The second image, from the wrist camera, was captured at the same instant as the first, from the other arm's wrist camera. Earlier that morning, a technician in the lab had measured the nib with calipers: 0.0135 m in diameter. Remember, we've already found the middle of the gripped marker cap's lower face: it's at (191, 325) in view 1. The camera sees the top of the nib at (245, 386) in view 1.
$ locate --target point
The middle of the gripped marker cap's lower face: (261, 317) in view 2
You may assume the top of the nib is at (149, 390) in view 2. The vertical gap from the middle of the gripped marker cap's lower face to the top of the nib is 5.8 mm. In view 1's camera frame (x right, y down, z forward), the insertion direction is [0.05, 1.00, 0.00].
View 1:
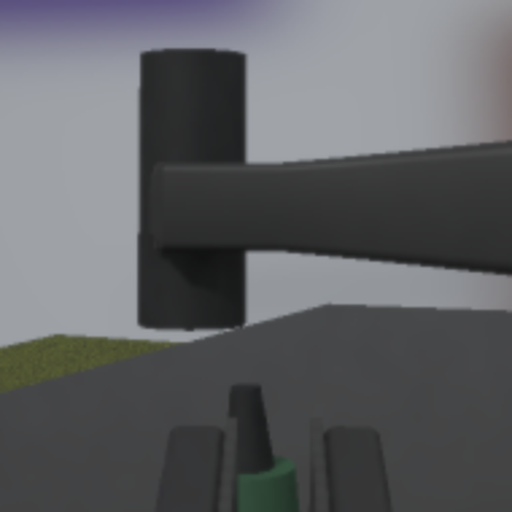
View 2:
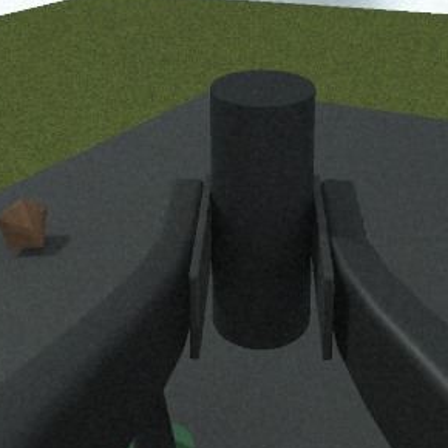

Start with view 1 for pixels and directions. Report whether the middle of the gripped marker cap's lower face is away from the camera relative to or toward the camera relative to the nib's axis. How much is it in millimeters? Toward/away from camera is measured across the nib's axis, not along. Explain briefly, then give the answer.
View 1: lower end at (191, 325), nib at (245, 386)
View 2: lower end at (261, 317), nib at (149, 390)
Let g be the gap along the axis, d the offset away from view 1's camera, and s the offset to the right in view 1
s ≈ -7.0 mm
In view 1 it looks 9.3 mm out along the axis: 0.98 g + 0.2 d = 9.3
In view 2 it looks 18.9 mm across the axis (right is positive): 0.99 d - 0.12 s = 18.9
Solving: g = 5.8 mm, d = 18.2 mm
So: Away, 18.2 mm

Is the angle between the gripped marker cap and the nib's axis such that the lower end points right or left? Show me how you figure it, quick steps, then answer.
Lower end at (191, 325)
30 mm back along its center line: (193, 122)
If it were straight, that would be at (181, 121)
The difference has a component of 11.8 px right
At about 6.77 px/mm, that's 11.8 / 6.77 = 1.7 mm
Its upper end leans asin(1.7 / 30) = 3° that way, so its lower end points left
So: Left

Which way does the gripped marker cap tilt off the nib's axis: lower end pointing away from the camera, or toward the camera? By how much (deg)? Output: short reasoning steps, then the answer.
If it were straight, the gripped marker cap would be seen about 81° from end-on
It's seen about 84° from end-on
Its upper end leans 84 - 81 = 3° away from the camera, so its lower end points toward the camera
So: Toward, 3 deg

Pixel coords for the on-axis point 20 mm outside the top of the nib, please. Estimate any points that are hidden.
(237, 235)

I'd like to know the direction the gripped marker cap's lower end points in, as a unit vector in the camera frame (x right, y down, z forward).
[0.00, 1.00, -0.06]

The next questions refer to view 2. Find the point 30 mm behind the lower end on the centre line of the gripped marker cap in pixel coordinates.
(262, 148)

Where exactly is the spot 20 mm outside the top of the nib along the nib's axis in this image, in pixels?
(139, 271)

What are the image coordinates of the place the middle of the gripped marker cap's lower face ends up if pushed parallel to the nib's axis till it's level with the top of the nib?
(263, 349)

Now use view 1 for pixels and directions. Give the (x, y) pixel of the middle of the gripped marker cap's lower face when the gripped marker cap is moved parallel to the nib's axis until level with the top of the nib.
(193, 364)
